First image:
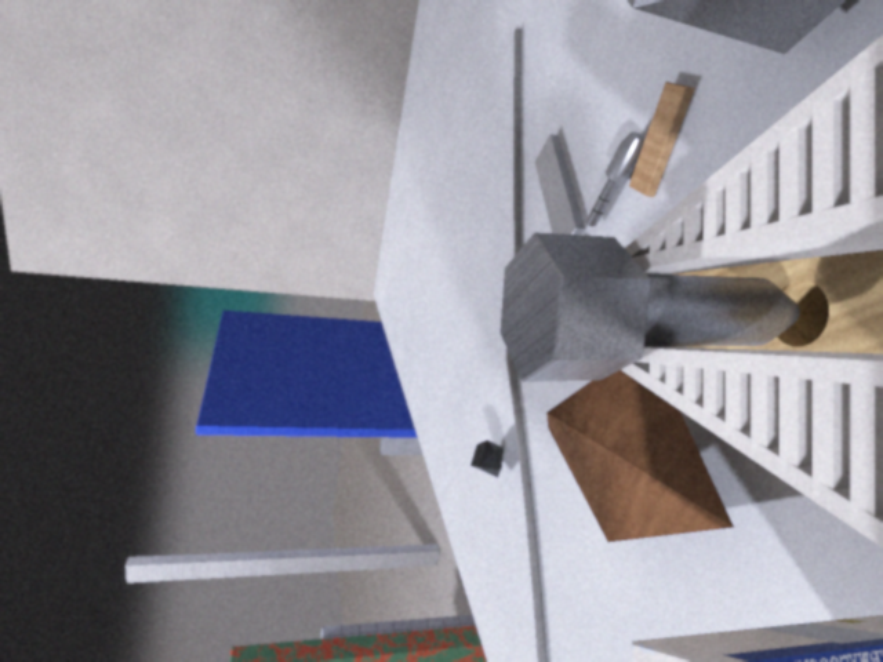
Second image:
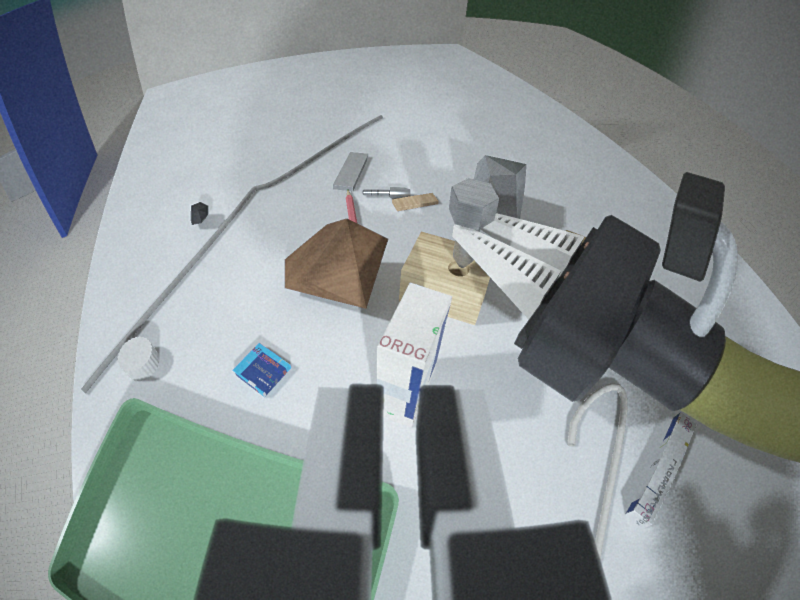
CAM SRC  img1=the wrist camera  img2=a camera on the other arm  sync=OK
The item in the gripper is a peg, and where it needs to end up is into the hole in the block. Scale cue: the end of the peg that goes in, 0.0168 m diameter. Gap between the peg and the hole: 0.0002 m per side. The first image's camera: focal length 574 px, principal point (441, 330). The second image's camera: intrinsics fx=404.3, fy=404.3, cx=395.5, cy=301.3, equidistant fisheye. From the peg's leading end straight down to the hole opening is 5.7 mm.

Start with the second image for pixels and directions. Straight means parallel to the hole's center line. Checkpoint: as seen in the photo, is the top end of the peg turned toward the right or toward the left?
left
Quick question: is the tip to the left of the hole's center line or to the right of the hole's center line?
Right
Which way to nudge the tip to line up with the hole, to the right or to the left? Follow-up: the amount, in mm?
2 mm left
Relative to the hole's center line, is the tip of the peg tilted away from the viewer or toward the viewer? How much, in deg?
3° away
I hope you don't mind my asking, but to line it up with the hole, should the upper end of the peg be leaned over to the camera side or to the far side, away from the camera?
Far side
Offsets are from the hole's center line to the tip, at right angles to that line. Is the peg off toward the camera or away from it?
toward
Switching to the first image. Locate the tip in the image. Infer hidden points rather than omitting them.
(788, 312)
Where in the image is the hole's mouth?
(798, 313)
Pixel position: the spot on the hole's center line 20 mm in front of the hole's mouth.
(735, 307)
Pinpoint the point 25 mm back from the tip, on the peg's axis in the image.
(706, 311)
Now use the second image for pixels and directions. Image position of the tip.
(462, 264)
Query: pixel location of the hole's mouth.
(458, 268)
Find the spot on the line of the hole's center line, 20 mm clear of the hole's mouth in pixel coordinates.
(462, 250)
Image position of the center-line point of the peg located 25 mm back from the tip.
(466, 242)
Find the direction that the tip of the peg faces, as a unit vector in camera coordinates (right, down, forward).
[0.00, 0.60, 0.80]
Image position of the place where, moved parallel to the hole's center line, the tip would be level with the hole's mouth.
(460, 270)
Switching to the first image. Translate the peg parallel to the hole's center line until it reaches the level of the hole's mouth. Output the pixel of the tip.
(805, 313)
